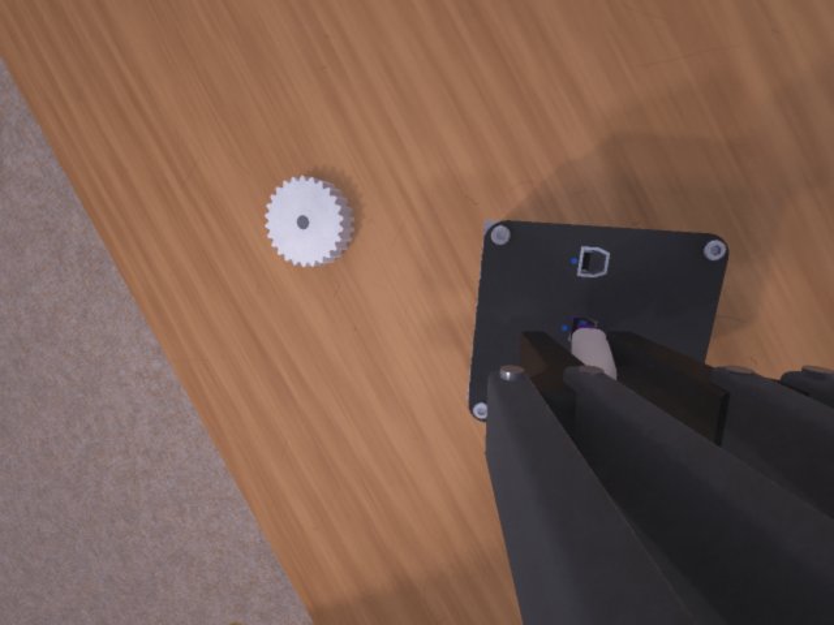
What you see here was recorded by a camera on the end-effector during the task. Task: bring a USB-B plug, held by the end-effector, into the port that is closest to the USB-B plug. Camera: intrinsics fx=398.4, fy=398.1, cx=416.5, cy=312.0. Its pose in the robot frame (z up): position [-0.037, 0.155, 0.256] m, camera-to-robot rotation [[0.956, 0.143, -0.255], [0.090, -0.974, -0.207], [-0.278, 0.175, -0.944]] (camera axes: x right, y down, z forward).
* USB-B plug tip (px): [587, 335]
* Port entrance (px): [583, 329]
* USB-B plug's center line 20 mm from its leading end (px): [589, 350]
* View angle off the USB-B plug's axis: 13 degrees
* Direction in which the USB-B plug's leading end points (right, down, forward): [0.36, -0.18, 0.91]
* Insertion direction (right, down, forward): [0.15, -0.19, 0.97]
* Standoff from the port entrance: 6.4 mm
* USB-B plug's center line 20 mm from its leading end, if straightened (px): [605, 351]
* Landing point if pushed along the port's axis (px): [583, 331]
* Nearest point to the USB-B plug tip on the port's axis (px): [587, 333]
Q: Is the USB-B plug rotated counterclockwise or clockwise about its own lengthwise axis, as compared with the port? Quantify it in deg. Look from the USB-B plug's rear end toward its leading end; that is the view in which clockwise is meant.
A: 4 degrees counterclockwise
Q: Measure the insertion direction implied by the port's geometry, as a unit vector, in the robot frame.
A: [-0.13, 0.00, -0.99]
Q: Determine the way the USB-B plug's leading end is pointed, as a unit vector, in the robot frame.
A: [0.09, 0.02, -1.00]
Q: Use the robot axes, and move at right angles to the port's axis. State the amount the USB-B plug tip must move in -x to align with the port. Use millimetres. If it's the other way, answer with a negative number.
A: 0.1
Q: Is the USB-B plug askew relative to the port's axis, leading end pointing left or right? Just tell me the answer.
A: Right
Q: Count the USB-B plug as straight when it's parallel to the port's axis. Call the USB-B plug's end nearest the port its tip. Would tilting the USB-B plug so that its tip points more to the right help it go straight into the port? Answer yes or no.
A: no
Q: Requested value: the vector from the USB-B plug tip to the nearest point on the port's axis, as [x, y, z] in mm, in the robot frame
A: [-0.1, 0.6, 0.0]
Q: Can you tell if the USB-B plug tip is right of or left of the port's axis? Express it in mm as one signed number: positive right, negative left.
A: 0.1
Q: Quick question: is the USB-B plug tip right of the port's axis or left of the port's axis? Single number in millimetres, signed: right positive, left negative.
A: 0.1
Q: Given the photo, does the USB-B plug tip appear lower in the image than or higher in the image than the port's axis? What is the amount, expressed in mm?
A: 0.7 mm lower
